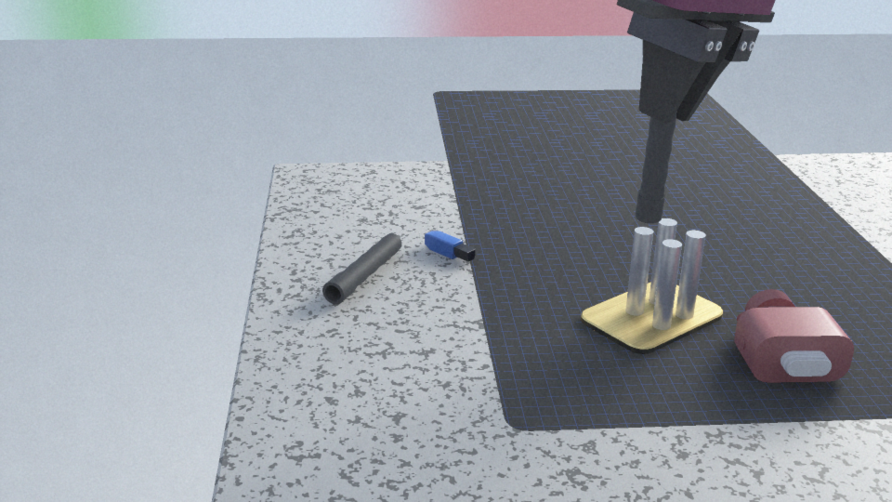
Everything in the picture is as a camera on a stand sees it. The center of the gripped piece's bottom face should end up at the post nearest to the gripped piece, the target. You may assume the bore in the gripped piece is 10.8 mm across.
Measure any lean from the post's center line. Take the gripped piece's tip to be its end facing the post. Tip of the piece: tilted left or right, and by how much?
Left by 2°

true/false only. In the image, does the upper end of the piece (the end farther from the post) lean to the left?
false

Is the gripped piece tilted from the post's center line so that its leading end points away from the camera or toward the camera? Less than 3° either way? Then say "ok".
Away

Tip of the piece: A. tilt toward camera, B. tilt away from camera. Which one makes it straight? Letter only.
A
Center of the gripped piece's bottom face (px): (648, 216)
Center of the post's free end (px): (644, 230)
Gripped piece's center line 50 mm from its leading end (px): (660, 136)
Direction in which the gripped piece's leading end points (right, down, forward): [-0.02, 0.84, 0.55]
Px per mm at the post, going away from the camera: 0.7
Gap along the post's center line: 9 mm
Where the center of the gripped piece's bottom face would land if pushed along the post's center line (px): (646, 231)
